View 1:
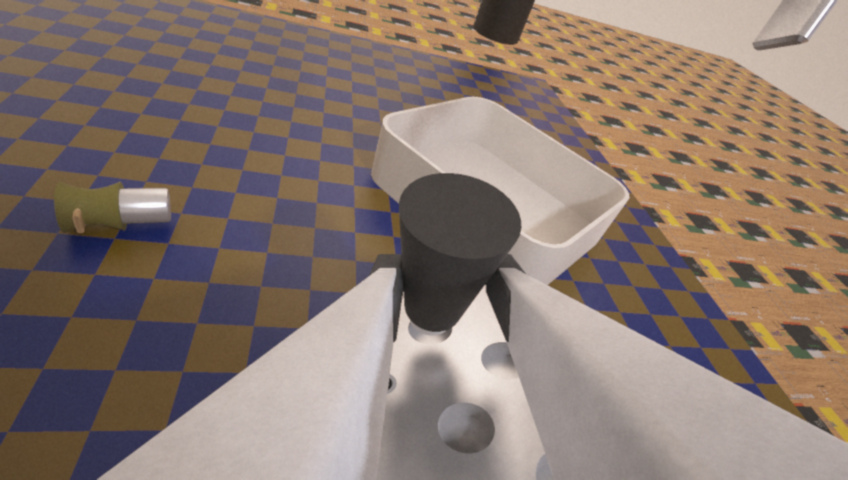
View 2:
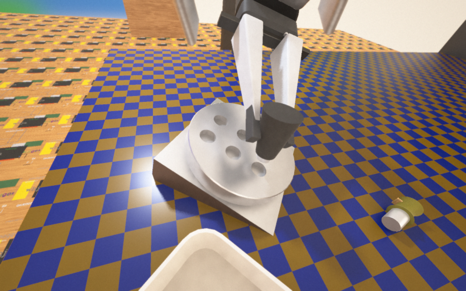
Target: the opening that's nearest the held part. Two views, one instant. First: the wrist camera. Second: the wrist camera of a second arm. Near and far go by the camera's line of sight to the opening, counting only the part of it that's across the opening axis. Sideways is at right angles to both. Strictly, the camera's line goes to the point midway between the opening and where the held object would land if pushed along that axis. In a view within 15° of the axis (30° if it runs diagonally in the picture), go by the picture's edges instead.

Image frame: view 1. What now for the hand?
Tilt the held part's tail end 9.1° to the left and 13.2° away from the viewer, pivoting on its leading end. Move the held part 6.6 mm away from the viewer. Then slide it straight in.
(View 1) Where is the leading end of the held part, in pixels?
[429, 317]
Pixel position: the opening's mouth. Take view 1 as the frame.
[430, 327]
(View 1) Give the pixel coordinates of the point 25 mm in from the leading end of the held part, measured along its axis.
[442, 274]
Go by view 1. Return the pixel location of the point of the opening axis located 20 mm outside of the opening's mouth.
[430, 287]
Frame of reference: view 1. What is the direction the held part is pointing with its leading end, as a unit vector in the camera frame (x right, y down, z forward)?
[-0.15, 0.69, 0.71]
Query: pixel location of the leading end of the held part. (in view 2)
[263, 157]
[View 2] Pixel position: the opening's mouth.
[258, 169]
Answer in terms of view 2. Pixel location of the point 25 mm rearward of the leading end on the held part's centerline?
[271, 138]
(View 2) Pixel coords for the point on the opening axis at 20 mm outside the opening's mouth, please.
[269, 158]
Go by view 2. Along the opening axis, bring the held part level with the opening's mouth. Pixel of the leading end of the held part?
[257, 163]
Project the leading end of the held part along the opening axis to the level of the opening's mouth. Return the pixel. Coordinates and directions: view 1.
[429, 340]
